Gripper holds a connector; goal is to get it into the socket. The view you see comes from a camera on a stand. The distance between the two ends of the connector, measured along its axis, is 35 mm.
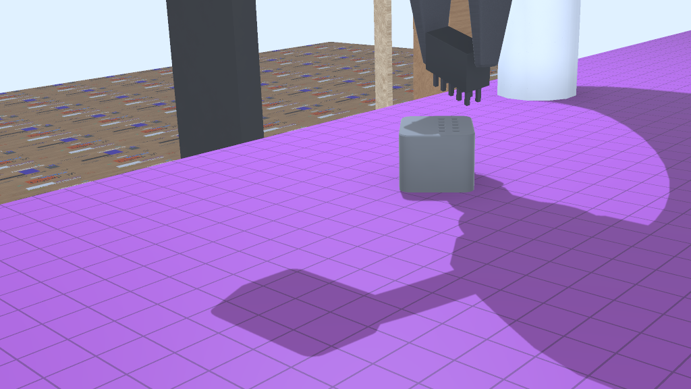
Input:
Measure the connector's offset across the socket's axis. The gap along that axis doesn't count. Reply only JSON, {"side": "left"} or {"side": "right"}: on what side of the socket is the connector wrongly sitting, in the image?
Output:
{"side": "right"}
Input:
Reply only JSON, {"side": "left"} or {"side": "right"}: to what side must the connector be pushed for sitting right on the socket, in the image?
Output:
{"side": "left"}
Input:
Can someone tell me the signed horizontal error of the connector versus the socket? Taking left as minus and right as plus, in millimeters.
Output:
+4.6 mm
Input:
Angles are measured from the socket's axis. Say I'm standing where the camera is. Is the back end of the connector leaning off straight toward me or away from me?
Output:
Toward
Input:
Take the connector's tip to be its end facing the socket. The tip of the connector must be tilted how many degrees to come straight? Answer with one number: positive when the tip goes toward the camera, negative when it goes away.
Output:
+16°
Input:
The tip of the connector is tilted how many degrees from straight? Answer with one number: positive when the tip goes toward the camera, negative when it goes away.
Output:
-16°
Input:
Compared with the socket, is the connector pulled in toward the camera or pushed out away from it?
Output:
Pushed out
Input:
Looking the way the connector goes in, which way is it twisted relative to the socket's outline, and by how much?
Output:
Counterclockwise, 35°
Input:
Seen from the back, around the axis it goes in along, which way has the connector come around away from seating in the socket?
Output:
Counterclockwise
